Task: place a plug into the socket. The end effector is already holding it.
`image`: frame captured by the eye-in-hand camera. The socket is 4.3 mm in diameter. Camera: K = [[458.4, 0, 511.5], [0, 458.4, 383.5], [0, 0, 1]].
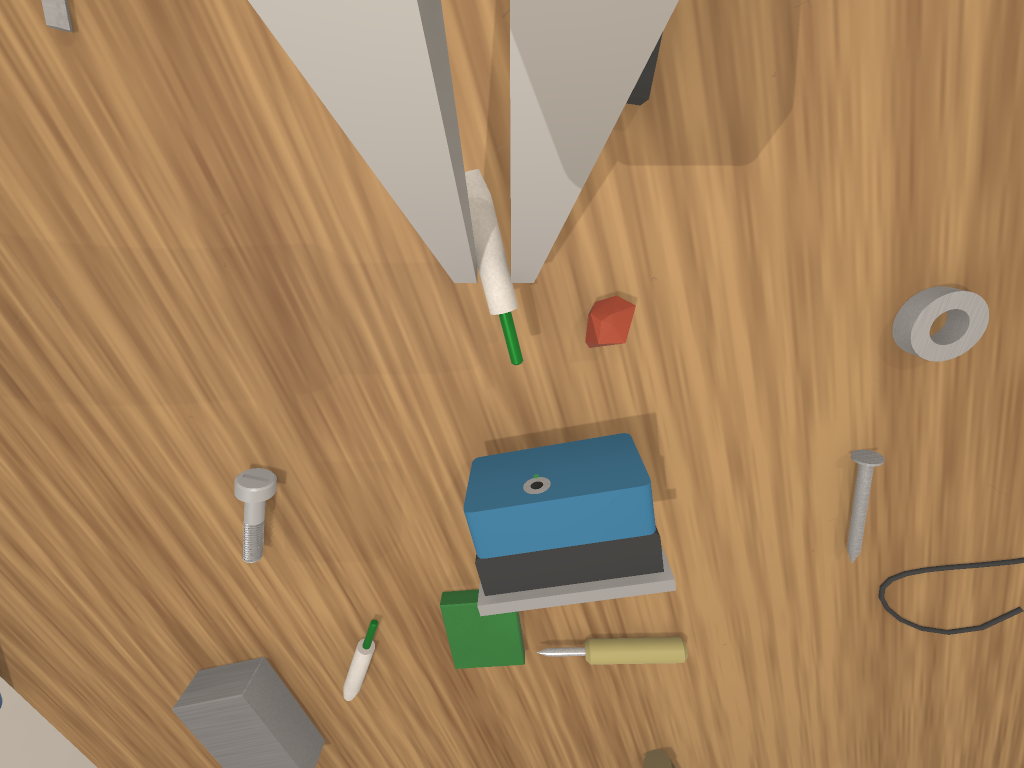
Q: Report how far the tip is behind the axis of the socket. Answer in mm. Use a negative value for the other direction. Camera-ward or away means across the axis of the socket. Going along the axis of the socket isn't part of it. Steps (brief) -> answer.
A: Tip at (517, 363), socket at (536, 485)
Gap along the axis ≈ 39.4 mm
Pushed straight in, it lands at (539, 466)
Its miss has a component of 18.0 px away from the viewer
Scale that way ≈ 1.64 px/mm
Offset = 18.0 / 1.64 = 11.0 mm
So: +11.0
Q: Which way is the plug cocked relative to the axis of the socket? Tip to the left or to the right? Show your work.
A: Tip at (517, 363)
50 mm back along its center line: (476, 201)
If it were straight, that would be at (482, 199)
The difference has a component of 6.7 px to the left
At about 3.56 px/mm, that's 6.7 / 3.56 = 1.9 mm
Its rear end leans asin(1.9 / 50) = 2° that way, so its tip points to the right
So: right
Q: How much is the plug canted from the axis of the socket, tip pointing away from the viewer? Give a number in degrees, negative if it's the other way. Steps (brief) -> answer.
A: If it were straight, the plug would be seen about 71° from end-on
It's seen about 71° from end-on
Its rear end leans 71 - 71 = 0°
So: 0
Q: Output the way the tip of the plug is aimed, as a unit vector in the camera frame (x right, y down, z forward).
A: [0.24, 0.90, 0.37]
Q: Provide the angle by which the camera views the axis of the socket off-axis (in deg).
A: 55
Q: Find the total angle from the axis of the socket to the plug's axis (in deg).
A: 2
